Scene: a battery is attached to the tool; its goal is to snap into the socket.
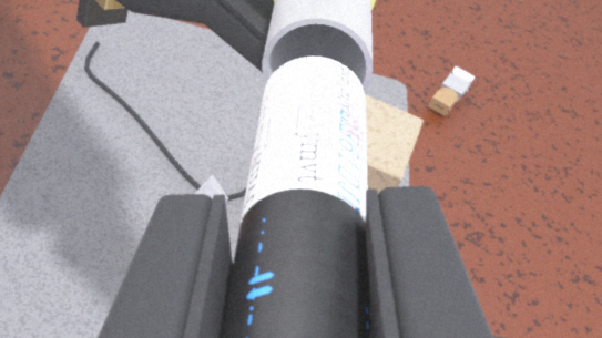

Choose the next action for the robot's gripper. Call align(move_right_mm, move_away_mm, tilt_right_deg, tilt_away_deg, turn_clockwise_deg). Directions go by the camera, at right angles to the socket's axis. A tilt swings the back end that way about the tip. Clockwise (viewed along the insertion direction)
align(0.0, 0.1, 0, 0, 0)
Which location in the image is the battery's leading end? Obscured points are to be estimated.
(314, 100)
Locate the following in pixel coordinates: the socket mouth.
(317, 68)
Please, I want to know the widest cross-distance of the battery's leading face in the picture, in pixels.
101
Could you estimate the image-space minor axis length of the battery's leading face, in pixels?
86
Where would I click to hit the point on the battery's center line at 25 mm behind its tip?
(307, 186)
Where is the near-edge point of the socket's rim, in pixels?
(321, 24)
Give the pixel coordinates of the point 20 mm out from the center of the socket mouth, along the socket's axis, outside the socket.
(311, 126)
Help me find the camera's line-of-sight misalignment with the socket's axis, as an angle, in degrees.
30
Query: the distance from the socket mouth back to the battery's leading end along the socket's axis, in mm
12
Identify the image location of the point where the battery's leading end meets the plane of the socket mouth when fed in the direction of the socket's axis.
(317, 68)
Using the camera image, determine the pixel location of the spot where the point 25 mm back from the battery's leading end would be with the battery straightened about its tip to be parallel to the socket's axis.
(306, 186)
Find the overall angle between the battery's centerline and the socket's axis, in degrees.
0
